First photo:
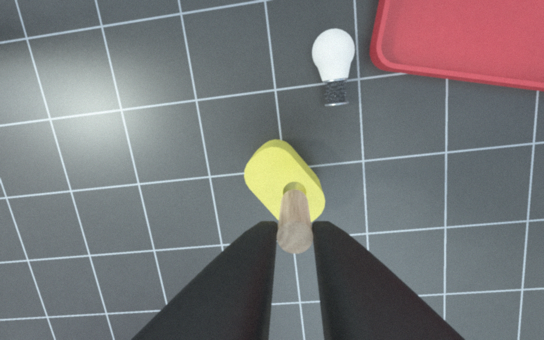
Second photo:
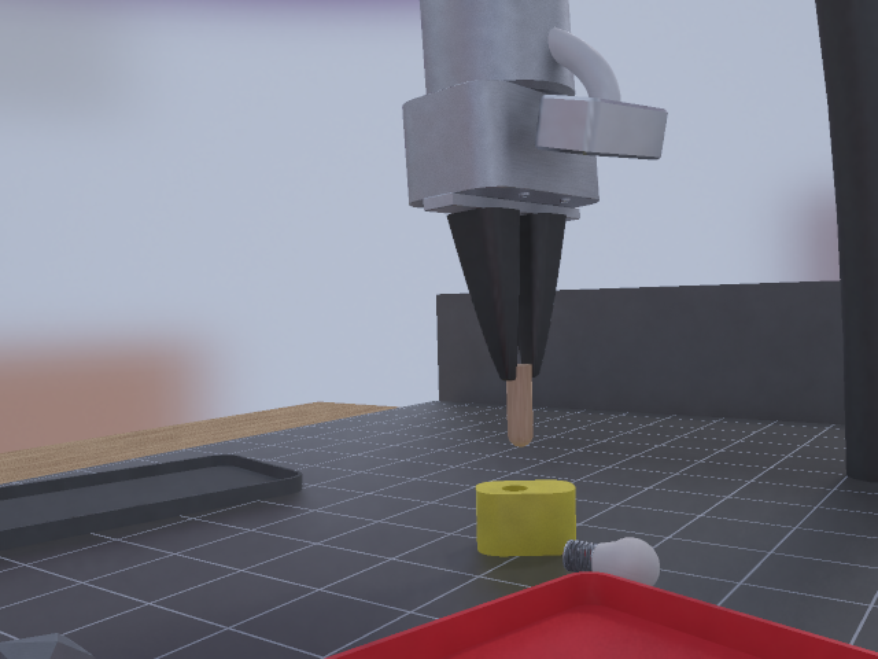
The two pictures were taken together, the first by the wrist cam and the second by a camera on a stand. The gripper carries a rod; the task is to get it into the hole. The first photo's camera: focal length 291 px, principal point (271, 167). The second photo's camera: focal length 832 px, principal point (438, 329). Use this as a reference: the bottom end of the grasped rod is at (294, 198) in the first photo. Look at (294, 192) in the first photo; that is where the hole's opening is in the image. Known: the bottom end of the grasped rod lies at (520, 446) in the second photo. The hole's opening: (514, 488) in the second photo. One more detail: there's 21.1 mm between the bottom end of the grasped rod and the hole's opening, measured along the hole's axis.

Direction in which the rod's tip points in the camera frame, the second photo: [0.03, 1.00, 0.03]
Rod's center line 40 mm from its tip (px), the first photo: (294, 237)
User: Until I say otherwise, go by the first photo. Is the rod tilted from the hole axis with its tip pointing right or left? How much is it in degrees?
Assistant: 0.0°
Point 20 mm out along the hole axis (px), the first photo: (294, 205)
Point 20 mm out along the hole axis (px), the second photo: (513, 448)
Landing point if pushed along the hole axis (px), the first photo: (294, 185)
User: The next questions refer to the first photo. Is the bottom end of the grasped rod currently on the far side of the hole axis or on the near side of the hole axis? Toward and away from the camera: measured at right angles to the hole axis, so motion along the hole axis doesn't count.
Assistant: Near side
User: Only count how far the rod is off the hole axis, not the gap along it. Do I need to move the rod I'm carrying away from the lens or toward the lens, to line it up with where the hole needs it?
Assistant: I need to move it away from the lens.
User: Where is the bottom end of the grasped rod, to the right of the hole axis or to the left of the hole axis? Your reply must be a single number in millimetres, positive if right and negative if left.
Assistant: 0
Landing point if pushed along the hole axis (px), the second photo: (521, 489)
